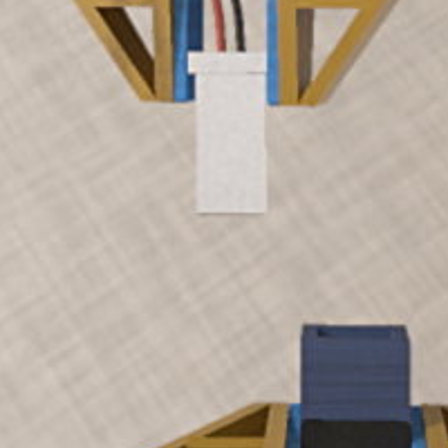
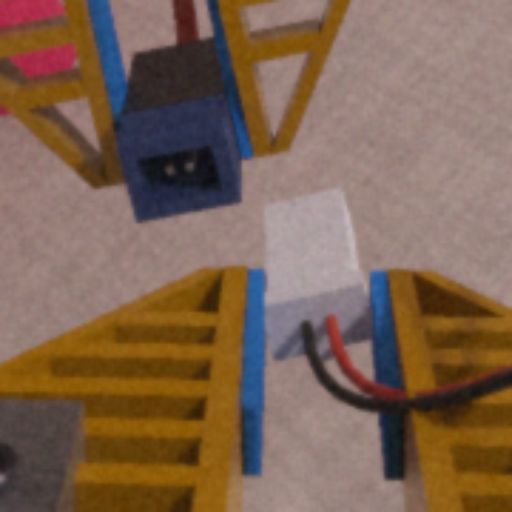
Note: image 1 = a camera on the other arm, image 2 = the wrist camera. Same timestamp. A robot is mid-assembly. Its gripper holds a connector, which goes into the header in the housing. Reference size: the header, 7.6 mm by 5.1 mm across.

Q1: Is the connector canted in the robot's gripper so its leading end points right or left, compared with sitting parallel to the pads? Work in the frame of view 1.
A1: right
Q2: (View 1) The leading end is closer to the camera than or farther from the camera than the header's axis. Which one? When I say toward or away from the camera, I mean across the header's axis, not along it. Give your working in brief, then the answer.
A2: View 1: leading end at (232, 213), header at (354, 332)
View 2: leading end at (308, 217), header at (179, 175)
Let g be the gap along the axis, d the offset away from view 1's camera, and s the offset to the right in view 1
s ≈ -12.3 mm
In view 1 it looks 11.7 mm out along the axis: 0.98 g + 0.2 d + 0.01 s = 11.7
In view 2 it looks 2.5 mm out along the axis: 0.46 g + 0.83 d + 0.3 s = 2.5
Solving: g = 11.9 mm, d = 0.9 mm
Final answer: farther
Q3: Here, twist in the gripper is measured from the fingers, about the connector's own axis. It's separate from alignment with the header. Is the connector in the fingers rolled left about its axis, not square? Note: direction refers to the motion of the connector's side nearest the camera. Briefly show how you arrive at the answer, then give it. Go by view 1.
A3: Across its leading end, its midline runs from (198, 213) to (266, 213)
Square in the fingers, that would run from (200, 212) to (265, 214)
So it's rolled about 14° right
Final answer: no
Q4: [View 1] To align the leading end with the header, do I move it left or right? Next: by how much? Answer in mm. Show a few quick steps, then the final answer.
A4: Leading end at (232, 213), header at (354, 332)
Gap along the axis ≈ 11.9 mm
Pushed straight in, it lands at (233, 330)
Its miss has a component of 120.8 px left
Scale that way ≈ 9.85 px/mm
Offset = 120.8 / 9.85 = 12.3 mm
Final answer: right, 12.3 mm
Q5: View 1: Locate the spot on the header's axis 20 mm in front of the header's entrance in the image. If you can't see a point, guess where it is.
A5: (352, 134)
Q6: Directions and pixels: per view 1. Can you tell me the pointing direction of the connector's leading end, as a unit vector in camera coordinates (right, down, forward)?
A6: [0.01, 1.00, -0.04]
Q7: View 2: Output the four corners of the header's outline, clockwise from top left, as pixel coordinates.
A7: (136, 160), (211, 145), (222, 191), (148, 206)
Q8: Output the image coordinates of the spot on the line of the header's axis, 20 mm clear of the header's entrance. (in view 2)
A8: (170, 287)
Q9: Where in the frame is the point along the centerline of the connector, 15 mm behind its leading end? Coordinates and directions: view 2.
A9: (317, 312)
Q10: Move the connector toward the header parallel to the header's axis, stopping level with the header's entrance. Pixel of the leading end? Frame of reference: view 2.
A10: (303, 155)
